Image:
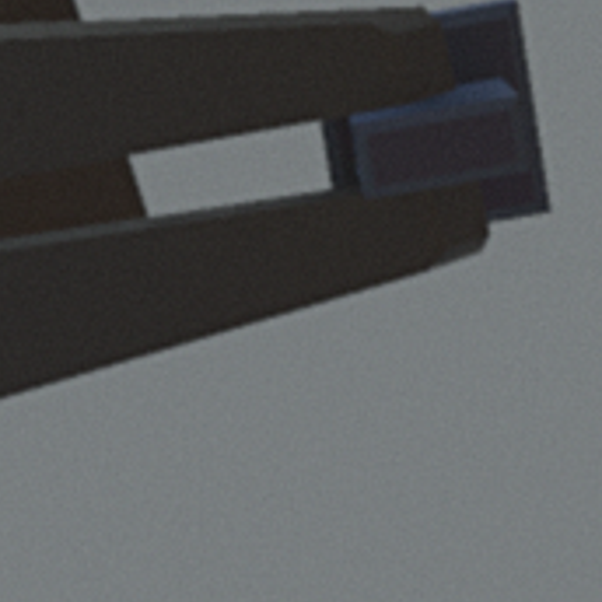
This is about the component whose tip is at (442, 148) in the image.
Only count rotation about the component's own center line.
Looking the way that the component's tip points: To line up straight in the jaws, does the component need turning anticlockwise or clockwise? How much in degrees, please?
4.2 deg clockwise
